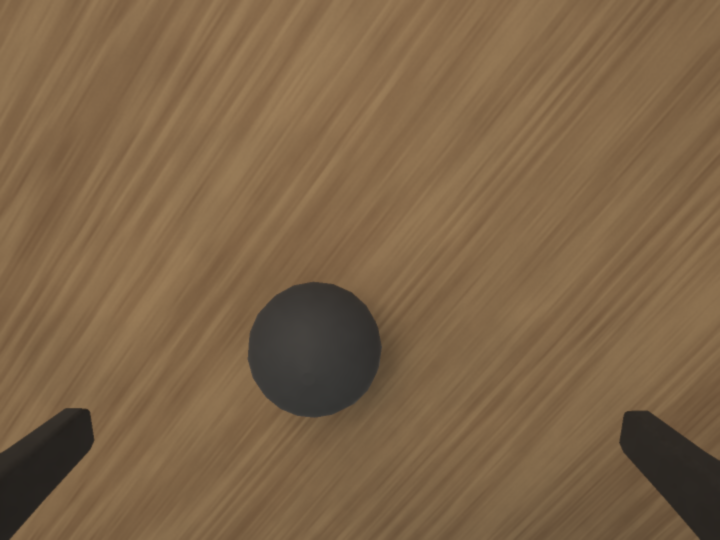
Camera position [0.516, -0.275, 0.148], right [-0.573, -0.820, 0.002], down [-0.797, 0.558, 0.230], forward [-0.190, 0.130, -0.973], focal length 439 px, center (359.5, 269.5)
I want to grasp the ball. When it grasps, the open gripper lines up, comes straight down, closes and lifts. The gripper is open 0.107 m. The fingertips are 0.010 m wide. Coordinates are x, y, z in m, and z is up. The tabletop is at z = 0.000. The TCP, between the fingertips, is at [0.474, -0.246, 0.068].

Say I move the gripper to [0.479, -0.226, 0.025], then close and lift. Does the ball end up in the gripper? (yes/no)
yes

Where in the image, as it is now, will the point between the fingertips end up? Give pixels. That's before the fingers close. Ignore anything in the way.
[296, 363]

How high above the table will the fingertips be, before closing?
0.025 m
